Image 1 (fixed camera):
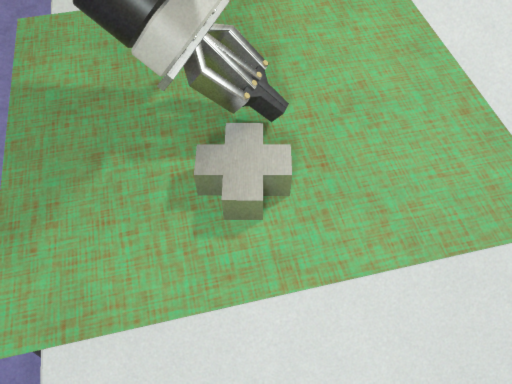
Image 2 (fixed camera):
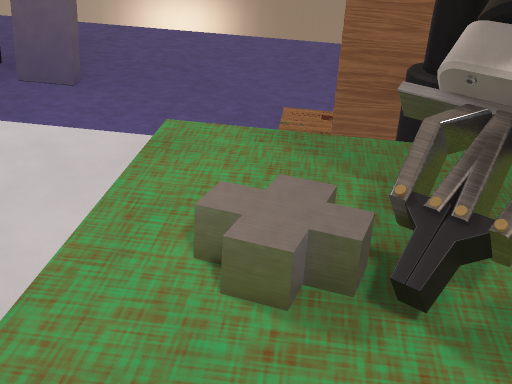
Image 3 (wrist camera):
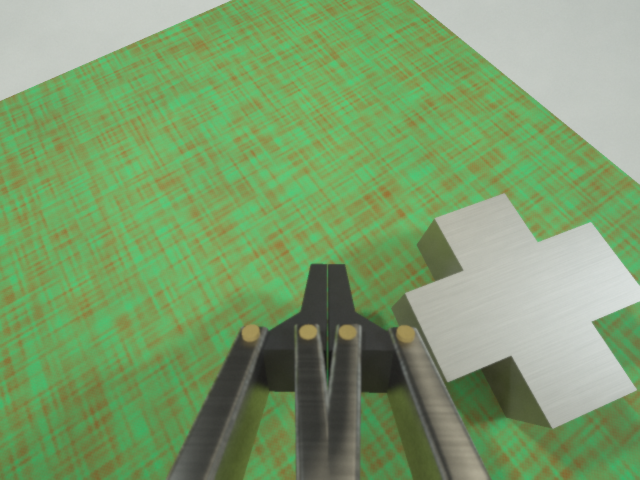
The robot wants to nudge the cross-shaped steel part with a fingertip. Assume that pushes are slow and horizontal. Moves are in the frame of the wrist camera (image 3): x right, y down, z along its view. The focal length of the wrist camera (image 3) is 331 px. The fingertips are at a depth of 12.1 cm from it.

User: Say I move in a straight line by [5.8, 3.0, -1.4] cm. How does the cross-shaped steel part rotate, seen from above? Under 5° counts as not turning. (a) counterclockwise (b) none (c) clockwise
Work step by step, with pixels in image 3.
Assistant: The push goes from [327, 283] to [506, 382].
In image 3, it goes mostly right.
The center of mass is at [505, 303].
The push's line passes below the center of mass.
Pushing right, below the center of mass, turns it counterclockwise.
Answer: a

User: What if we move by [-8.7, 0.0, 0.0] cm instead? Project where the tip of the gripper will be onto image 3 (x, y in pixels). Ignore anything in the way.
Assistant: [91, 283]

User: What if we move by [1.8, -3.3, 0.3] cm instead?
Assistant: [376, 193]

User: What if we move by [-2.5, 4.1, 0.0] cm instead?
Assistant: [261, 396]
